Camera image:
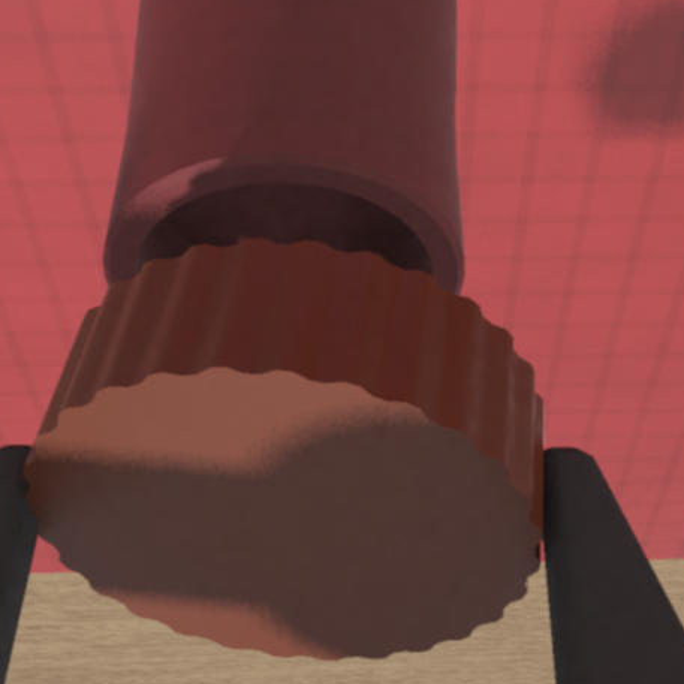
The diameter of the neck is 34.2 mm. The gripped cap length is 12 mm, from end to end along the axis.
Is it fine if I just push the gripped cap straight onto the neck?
No. Tilt the gripped cap's back end 7° right and 5° to the far side, pivoting on its leading end. Shift the gripped cap 2 mm left and 2 mm to the far side. Then guide it straight on.
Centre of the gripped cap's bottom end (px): (306, 406)
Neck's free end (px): (285, 281)
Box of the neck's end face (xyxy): [110, 164, 457, 376]
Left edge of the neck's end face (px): (109, 275)
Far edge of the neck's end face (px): (282, 376)
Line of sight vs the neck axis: 53°
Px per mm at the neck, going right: 10.6
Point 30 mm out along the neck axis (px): (268, 592)
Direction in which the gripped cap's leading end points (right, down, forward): [0.09, -0.65, 0.76]
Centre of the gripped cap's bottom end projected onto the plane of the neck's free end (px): (311, 270)
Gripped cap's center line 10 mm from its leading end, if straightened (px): (302, 516)
